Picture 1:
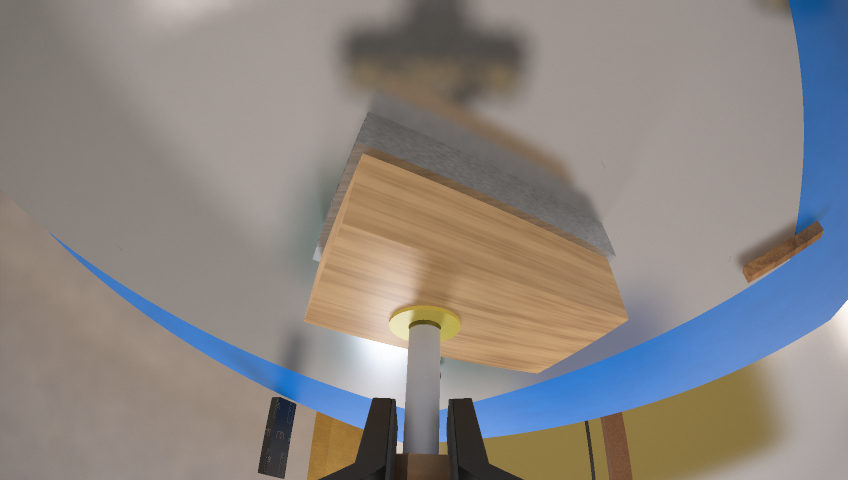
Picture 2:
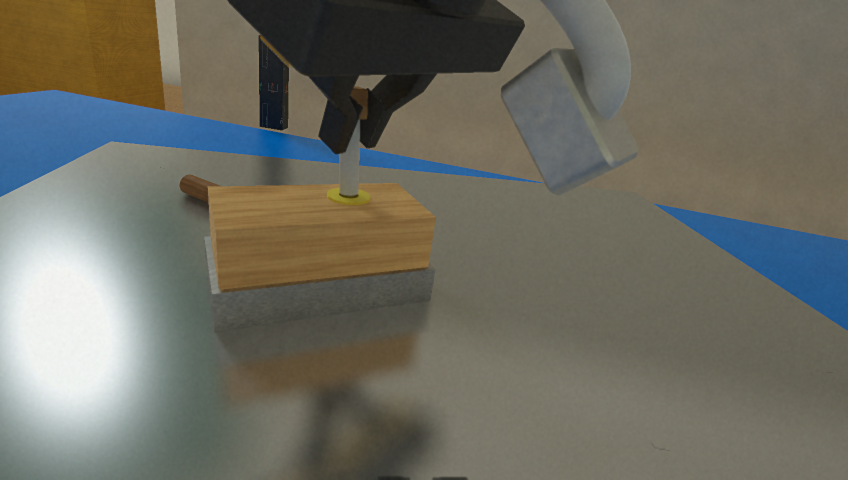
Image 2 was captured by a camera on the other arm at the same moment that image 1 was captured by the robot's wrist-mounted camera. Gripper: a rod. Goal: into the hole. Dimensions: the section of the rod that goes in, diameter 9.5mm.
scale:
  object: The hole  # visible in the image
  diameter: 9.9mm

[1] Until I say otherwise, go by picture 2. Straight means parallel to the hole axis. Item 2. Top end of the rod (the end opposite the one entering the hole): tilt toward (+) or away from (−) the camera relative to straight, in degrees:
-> -3°
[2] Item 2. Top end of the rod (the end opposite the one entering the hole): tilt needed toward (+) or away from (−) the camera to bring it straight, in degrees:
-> 3°
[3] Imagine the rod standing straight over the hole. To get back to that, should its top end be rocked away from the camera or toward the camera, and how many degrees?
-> Toward the camera, 3 degrees.
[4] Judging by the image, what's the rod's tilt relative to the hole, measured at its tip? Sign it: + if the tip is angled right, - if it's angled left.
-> 3°
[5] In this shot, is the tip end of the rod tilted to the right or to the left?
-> It's tilted to the right.
